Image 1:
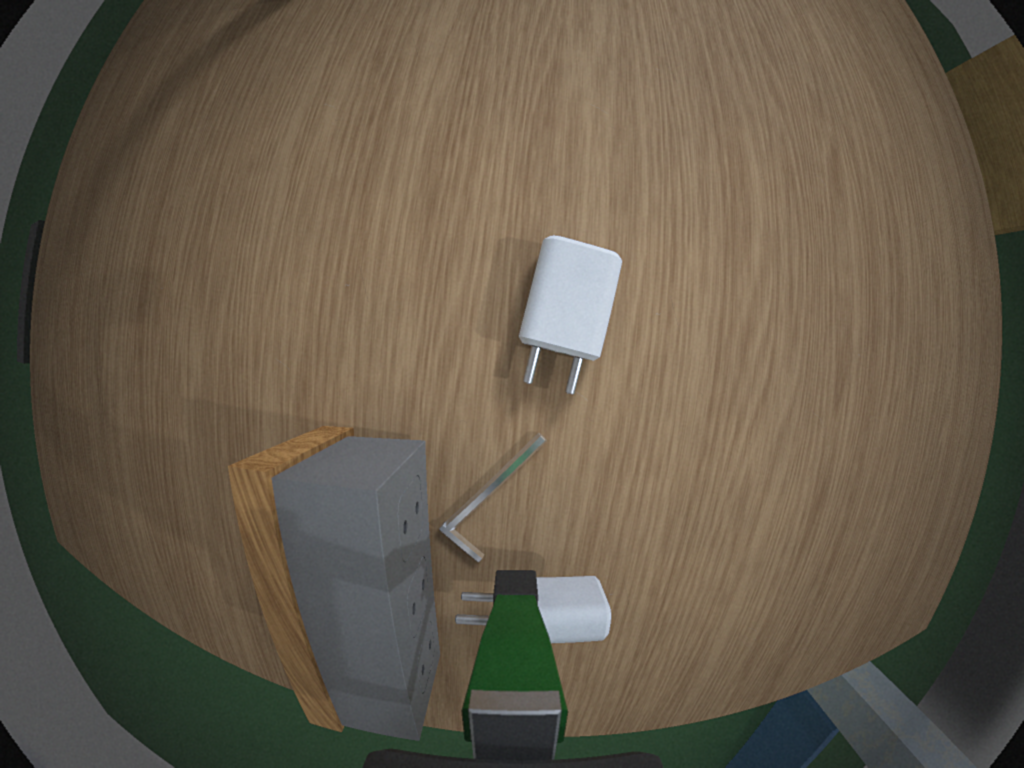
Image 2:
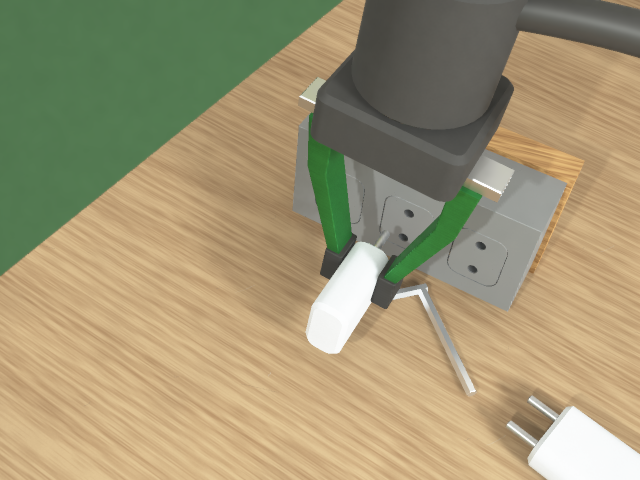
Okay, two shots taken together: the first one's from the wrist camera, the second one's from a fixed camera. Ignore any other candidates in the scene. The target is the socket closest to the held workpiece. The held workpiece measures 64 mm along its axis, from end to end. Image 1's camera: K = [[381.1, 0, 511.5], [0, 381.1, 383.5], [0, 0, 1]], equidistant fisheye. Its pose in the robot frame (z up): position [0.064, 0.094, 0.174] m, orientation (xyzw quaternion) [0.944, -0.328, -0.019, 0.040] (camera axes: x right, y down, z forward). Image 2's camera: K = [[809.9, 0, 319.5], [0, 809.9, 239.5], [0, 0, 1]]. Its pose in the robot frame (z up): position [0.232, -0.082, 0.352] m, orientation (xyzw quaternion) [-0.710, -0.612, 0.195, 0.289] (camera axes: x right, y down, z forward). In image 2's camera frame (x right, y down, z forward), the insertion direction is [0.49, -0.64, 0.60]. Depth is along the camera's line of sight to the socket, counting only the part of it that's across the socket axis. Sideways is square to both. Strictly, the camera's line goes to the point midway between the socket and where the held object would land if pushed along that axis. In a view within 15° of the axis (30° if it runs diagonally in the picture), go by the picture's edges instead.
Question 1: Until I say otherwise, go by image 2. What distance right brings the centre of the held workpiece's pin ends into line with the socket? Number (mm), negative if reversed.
+4.6
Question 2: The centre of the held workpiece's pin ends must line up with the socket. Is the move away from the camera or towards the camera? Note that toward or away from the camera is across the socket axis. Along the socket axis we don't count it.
towards
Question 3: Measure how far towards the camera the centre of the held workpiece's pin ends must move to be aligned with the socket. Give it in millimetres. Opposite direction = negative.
+2.1
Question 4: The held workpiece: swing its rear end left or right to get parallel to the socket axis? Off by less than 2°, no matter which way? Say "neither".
neither
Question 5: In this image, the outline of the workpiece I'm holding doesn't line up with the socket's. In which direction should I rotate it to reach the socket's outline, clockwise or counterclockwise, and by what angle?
Counterclockwise, 4.1°.
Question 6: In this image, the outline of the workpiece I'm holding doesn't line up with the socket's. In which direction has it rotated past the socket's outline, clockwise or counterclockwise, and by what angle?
Clockwise, 4.1°.
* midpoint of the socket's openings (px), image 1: (418, 596)
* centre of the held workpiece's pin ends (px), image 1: (458, 606)
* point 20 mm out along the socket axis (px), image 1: (463, 600)
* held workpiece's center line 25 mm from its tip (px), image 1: (515, 609)
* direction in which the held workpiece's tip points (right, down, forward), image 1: [-1.00, -0.01, 0.01]
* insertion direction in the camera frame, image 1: [-1.00, -0.02, 0.01]
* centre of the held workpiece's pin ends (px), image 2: (382, 244)
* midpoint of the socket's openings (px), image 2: (406, 225)
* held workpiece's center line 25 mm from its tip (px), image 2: (361, 276)
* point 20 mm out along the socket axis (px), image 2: (389, 250)
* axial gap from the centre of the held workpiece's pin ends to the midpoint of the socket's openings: 17.6 mm
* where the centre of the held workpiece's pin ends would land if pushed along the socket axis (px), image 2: (397, 223)
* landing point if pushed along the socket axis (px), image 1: (420, 603)
